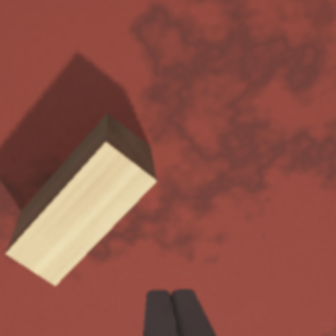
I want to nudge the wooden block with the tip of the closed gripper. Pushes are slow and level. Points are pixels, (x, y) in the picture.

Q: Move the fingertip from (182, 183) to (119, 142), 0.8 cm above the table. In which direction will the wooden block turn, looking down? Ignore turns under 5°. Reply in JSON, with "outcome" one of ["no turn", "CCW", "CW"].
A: {"outcome": "CCW"}
